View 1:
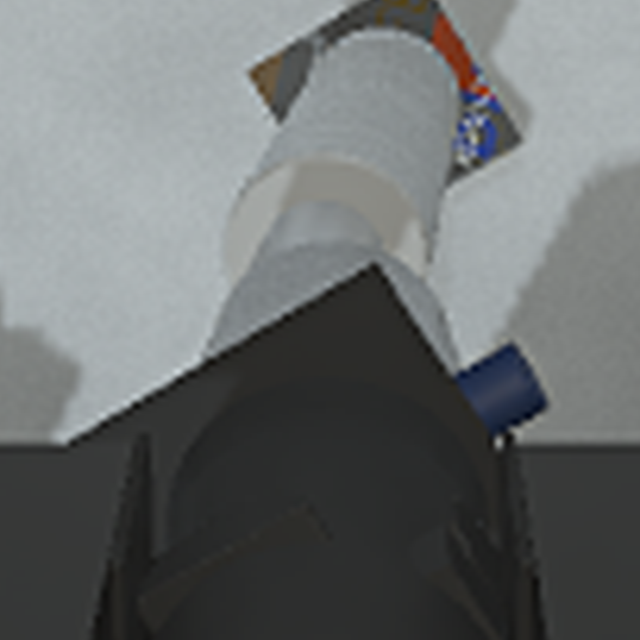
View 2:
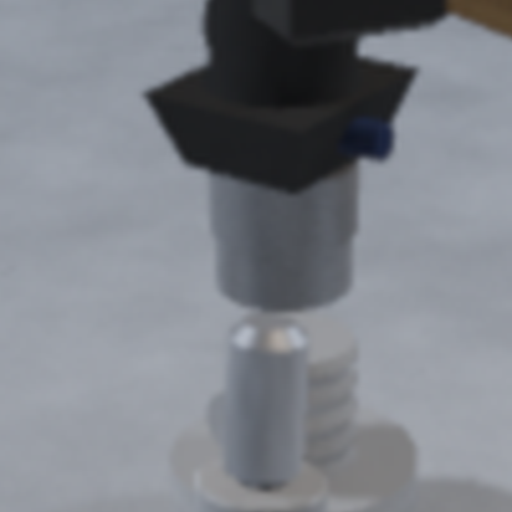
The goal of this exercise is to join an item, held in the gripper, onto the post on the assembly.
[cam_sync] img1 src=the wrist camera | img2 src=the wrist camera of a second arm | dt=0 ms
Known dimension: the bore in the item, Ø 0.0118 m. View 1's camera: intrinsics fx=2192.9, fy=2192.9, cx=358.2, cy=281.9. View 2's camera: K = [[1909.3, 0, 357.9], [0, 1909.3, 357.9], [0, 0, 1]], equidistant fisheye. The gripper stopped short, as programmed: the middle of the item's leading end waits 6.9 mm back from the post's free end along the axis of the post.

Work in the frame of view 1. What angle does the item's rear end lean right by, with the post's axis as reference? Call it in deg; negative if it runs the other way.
6.2
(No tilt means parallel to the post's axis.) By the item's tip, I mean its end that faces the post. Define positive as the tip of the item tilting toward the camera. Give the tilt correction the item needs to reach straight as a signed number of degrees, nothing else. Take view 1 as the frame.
-3.8
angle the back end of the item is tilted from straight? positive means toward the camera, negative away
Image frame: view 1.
-3.8°
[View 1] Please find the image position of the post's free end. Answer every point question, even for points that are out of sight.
(296, 330)
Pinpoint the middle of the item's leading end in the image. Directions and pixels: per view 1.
(332, 352)
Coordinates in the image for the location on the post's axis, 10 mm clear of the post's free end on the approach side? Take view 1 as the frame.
(281, 368)
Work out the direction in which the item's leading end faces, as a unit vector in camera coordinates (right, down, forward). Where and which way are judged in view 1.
[0.00, -0.35, 0.94]
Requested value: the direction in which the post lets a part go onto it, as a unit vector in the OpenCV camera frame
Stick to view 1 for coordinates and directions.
[0.08, -0.26, 0.96]
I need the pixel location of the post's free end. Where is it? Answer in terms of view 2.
(269, 321)
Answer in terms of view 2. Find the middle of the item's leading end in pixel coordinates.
(284, 282)
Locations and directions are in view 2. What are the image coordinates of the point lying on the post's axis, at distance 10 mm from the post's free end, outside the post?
(273, 252)
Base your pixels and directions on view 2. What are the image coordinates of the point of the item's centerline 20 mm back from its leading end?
(283, 142)
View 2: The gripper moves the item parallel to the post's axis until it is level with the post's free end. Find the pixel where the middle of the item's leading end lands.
(282, 330)
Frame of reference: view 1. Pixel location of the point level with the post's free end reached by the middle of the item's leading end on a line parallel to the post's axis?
(340, 327)
